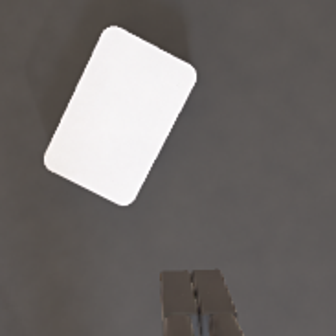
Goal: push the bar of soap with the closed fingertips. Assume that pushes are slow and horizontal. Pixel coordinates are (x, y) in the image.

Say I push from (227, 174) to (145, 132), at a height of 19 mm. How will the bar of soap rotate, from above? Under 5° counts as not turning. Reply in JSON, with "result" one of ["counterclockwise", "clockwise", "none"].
{"result": "none"}
